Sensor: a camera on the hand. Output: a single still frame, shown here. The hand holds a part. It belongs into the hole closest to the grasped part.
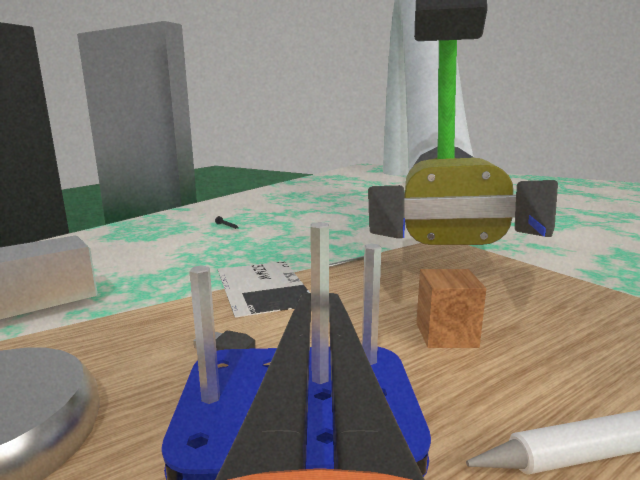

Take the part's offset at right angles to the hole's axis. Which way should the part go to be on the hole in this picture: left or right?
right

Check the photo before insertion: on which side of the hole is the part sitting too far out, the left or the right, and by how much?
The left, 1 mm

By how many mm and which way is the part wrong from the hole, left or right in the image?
1 mm left
